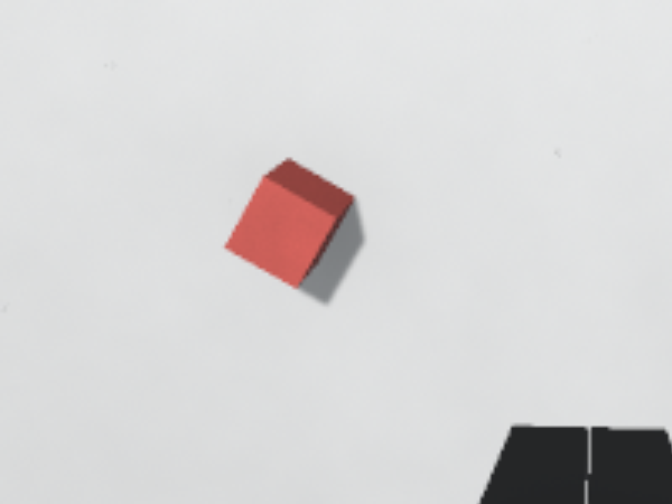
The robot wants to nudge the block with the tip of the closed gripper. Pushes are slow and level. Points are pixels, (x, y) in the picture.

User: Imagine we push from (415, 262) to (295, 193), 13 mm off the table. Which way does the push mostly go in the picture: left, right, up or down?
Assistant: left

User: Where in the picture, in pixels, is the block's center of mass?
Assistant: (292, 221)

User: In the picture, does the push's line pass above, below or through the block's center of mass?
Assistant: Above it

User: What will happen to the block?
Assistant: It slides, and turns counterclockwise by about 30° (seen from above).
